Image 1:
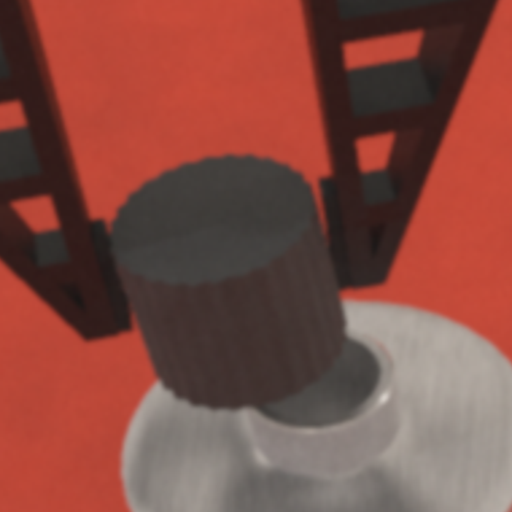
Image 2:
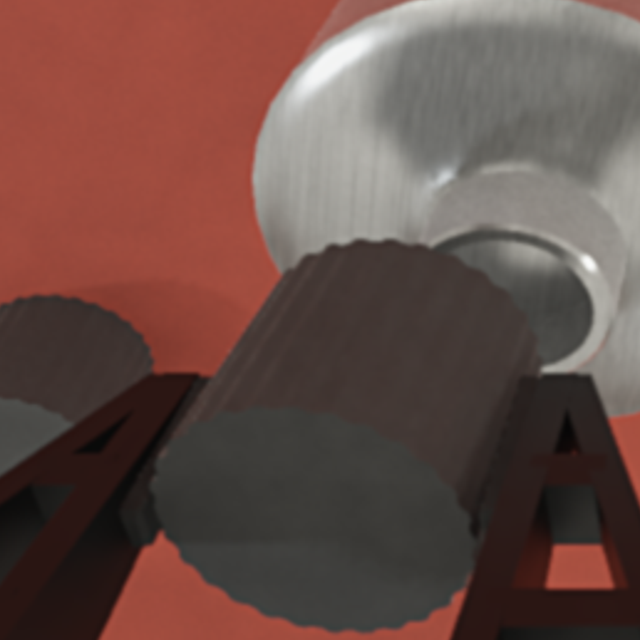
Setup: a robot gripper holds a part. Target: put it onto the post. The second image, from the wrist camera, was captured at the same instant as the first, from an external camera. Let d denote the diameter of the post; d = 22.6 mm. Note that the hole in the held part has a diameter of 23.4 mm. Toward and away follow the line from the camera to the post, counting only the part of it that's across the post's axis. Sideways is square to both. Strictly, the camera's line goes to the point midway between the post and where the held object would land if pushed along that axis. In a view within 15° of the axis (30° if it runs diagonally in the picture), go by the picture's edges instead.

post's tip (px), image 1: (318, 376)
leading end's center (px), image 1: (250, 342)
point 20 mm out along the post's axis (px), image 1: (298, 271)
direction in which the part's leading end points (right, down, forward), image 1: [0.10, 0.66, 0.75]
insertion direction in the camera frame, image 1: [0.03, 0.64, 0.76]
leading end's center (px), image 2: (404, 349)
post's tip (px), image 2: (508, 307)
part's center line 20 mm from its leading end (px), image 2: (325, 504)
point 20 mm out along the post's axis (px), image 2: (461, 454)
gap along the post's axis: 8 mm
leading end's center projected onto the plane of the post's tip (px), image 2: (425, 298)
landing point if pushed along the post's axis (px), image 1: (258, 381)
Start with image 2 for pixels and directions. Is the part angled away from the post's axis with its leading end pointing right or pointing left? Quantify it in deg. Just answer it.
right, 4.1°
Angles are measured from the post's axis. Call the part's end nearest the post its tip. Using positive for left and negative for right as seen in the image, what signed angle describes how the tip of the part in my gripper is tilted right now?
-4.1°
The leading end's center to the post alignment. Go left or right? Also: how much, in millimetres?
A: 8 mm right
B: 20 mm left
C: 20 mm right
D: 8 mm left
A
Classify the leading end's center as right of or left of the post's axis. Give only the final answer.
left
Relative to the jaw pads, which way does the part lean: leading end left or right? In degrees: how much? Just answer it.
right, 3.4°
